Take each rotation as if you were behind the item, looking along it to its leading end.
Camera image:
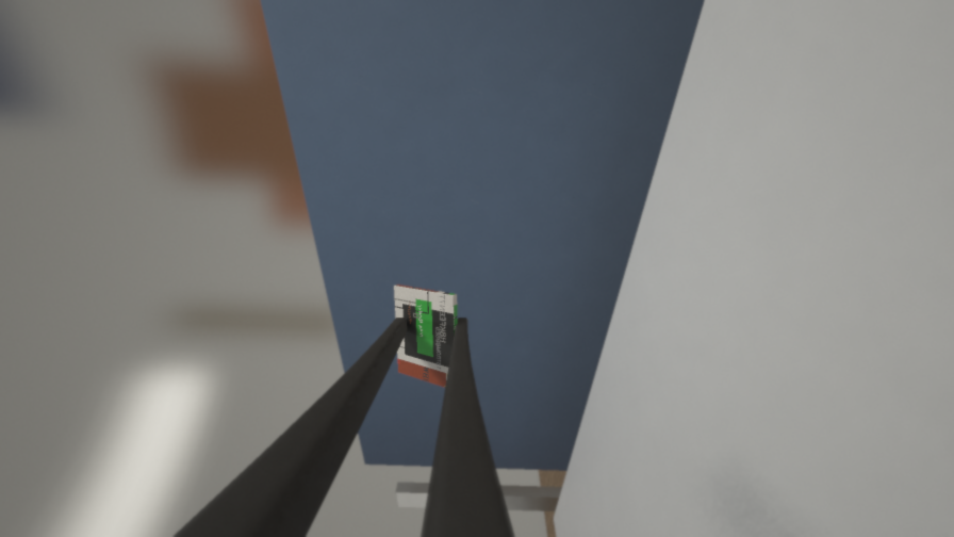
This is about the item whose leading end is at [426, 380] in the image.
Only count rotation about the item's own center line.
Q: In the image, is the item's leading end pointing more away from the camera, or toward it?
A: Away
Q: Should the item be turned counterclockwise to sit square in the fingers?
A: Yes
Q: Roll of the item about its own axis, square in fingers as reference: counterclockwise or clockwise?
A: Clockwise
